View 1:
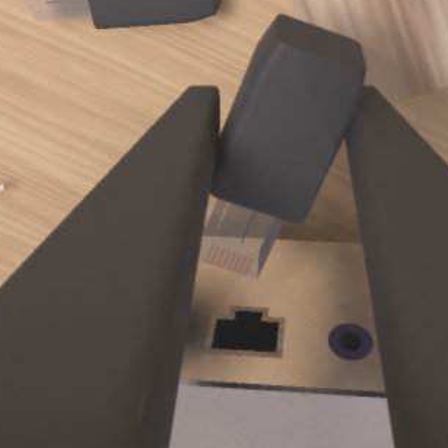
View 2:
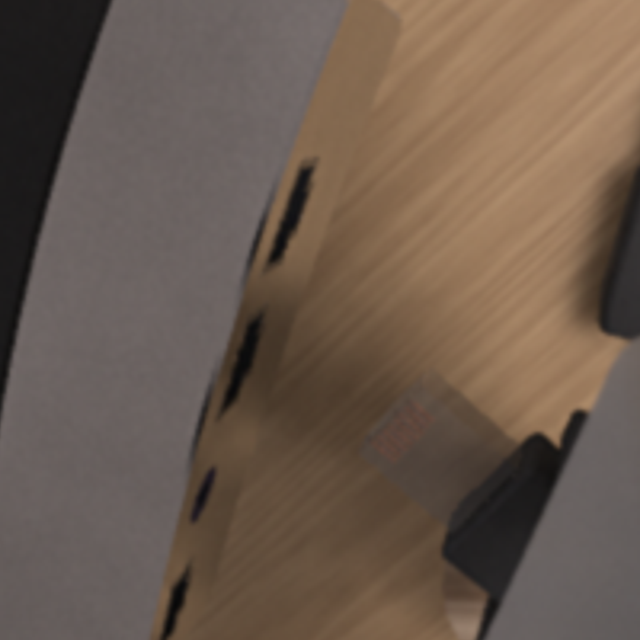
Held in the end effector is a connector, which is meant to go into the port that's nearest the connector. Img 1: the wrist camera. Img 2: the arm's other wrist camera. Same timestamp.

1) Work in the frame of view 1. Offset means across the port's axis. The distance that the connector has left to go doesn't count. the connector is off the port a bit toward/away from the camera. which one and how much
toward, 2.4 mm
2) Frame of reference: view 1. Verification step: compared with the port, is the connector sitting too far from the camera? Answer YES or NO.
NO
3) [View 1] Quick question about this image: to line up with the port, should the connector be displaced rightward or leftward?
It should be displaced rightward.
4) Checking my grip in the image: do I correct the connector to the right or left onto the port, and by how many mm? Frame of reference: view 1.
Right, 3.2 mm
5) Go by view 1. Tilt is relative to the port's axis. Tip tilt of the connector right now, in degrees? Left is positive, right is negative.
+21°
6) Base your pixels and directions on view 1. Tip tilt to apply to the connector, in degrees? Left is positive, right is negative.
-21°
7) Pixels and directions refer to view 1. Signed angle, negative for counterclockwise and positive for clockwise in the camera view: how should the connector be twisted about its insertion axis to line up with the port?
4°
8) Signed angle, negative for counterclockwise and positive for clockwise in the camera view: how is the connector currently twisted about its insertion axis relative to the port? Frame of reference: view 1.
-4°
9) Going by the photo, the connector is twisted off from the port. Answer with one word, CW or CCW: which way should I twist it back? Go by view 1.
CW
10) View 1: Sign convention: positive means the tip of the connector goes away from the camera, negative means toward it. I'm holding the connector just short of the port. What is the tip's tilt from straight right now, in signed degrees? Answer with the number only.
4
